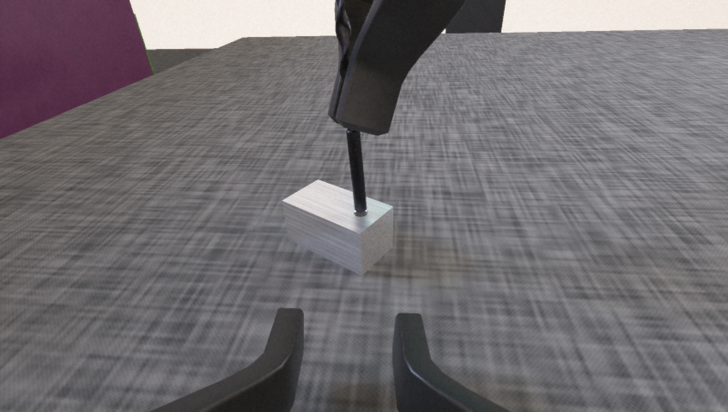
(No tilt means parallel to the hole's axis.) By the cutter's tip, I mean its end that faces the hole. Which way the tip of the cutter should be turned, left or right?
It should be turned to the left.
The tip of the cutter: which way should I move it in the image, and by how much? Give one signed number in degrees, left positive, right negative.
3°
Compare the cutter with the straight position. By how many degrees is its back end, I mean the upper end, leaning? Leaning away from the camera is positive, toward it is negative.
+3°
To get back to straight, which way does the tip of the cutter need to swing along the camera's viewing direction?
Away from the camera
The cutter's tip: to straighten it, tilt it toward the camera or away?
Away, by 3°.
